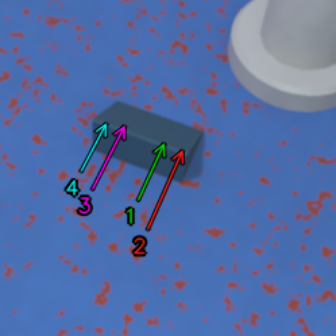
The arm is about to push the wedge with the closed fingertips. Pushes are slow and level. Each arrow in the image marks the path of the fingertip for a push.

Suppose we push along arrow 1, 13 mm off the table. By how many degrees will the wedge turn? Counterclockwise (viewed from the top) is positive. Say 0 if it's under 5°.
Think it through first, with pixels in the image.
The push goes from [138, 199] to [163, 144].
In the image, it goes mostly up.
The center of mass is at [146, 138].
The push's line passes right of the center of mass.
Pushing up, right of the center of mass, turns it counterclockwise.
Answer: 26
